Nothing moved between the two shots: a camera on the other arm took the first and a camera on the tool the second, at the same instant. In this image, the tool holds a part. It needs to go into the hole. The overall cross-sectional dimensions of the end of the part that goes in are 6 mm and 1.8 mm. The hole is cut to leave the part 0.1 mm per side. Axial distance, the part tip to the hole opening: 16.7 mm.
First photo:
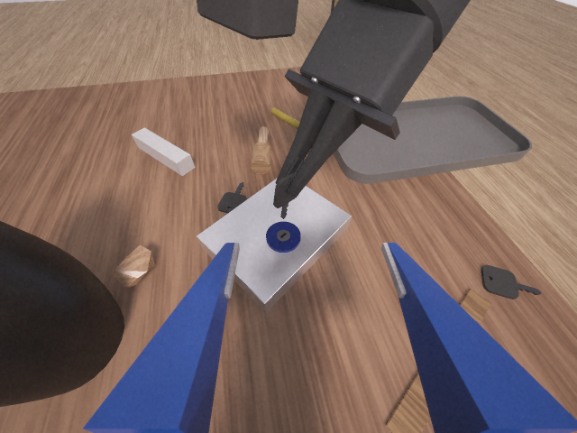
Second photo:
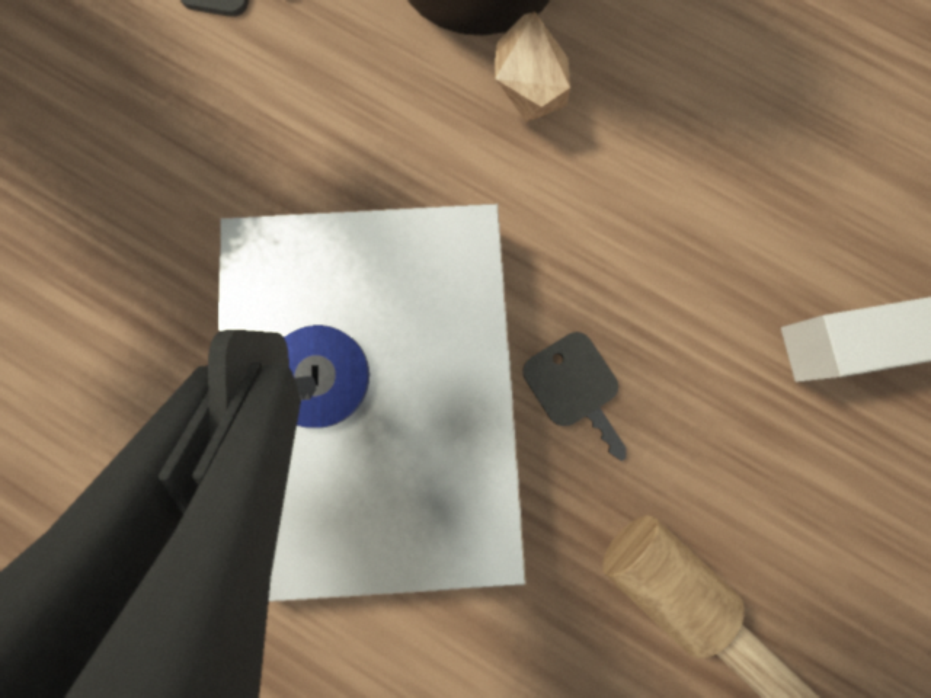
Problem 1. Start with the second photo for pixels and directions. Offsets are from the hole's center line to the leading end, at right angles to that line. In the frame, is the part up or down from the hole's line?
It's down from the line in the frame.
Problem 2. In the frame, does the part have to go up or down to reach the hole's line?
It has to go up in the frame.
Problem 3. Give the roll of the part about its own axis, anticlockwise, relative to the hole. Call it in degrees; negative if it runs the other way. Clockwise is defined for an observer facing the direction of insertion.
-2
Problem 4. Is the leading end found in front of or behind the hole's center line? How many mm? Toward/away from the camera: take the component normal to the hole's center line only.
5.6 mm in front
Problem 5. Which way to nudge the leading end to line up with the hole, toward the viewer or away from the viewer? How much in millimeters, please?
5.6 mm away
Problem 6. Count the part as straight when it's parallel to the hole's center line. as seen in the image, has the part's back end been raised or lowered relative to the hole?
it's been lowered.
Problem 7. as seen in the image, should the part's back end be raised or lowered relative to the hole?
it should be raised.
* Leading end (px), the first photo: (283, 218)
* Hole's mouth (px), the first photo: (283, 235)
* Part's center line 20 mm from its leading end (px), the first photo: (286, 201)
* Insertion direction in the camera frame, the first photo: [-0.01, 0.61, 0.79]
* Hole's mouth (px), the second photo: (315, 375)
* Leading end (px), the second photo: (312, 386)
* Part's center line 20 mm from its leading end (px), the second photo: (281, 394)
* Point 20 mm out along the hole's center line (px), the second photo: (291, 368)
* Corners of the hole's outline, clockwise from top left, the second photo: (311, 365), (318, 364), (318, 386), (311, 386)
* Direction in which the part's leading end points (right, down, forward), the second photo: [0.01, 0.00, 1.00]
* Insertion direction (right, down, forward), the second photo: [-0.01, 0.15, 0.99]
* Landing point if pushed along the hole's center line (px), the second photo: (330, 390)
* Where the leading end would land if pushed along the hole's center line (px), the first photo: (283, 229)
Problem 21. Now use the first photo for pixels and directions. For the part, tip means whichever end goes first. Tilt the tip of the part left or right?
Right
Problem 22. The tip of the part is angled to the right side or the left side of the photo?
It is angled to the left side.
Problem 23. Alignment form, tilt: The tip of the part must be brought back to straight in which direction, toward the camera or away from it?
The tip must be brought back 5° away from the camera.
